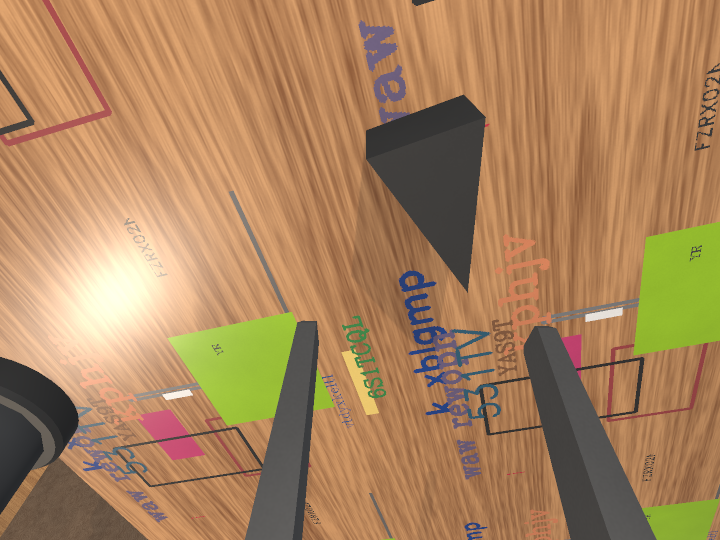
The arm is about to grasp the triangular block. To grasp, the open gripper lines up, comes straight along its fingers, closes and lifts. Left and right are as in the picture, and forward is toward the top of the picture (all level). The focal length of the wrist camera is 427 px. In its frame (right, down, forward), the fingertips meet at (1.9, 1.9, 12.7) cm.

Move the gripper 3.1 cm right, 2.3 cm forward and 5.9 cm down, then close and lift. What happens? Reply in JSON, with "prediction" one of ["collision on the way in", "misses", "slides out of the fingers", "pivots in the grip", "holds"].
{"prediction": "collision on the way in"}

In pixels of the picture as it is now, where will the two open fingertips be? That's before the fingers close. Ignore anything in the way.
(409, 183) and (573, 187)

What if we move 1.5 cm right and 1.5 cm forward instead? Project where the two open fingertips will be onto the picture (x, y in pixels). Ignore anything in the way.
(370, 290) and (595, 295)

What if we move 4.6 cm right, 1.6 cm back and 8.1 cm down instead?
(432, 244) and (564, 247)
